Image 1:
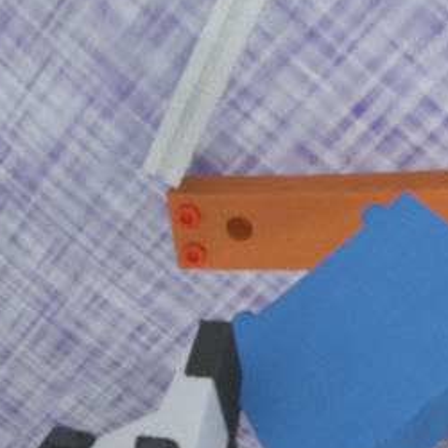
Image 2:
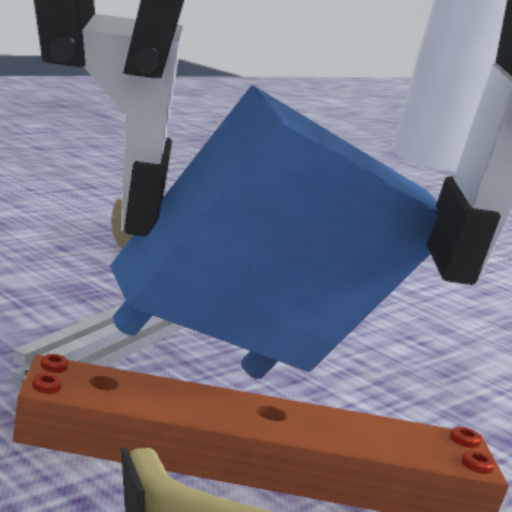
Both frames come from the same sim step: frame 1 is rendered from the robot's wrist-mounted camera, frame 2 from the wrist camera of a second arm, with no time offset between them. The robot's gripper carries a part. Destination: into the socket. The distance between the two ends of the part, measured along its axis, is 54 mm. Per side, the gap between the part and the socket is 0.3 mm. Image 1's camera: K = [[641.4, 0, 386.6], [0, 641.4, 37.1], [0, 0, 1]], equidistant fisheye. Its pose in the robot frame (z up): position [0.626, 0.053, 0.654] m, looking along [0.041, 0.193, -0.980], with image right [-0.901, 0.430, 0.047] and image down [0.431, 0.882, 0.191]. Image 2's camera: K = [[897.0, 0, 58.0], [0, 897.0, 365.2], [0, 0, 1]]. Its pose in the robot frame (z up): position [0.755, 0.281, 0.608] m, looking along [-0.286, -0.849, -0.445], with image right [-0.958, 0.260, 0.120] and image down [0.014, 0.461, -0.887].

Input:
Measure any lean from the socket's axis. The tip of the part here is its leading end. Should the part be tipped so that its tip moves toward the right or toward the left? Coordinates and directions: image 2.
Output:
Its tip should move toward the right.
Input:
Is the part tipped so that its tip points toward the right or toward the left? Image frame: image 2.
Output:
Its tip points toward the left.
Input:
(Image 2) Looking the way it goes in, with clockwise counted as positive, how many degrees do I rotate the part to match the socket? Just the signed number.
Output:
+30
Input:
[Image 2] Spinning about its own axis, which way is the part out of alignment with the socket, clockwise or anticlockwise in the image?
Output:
It's out anticlockwise.
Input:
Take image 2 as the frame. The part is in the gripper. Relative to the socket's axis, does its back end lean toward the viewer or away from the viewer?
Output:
toward
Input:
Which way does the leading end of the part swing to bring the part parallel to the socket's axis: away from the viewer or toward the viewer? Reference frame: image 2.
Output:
toward
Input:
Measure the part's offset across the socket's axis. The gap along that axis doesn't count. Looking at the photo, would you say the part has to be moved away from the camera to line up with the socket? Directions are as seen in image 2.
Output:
Yes
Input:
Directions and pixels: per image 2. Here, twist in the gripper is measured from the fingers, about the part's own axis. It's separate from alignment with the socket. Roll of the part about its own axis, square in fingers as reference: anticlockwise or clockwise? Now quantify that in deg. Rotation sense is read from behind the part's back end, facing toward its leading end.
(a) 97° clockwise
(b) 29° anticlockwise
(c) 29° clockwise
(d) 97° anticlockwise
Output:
b
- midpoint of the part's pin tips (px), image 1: (307, 266)
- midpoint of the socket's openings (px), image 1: (316, 228)
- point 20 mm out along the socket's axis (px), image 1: (312, 270)
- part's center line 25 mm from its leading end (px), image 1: (358, 329)
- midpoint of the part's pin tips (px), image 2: (190, 349)
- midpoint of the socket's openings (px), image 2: (187, 398)
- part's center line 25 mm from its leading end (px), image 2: (264, 267)
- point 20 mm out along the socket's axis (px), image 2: (203, 319)
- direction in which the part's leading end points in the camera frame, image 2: [-0.55, 0.67, 0.50]
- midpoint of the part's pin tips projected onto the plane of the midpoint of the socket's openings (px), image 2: (179, 402)
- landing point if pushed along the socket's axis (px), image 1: (310, 239)
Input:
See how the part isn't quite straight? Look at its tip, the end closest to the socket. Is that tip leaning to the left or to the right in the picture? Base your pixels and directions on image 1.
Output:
Left
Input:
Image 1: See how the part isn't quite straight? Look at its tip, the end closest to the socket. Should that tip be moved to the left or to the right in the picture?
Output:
Right
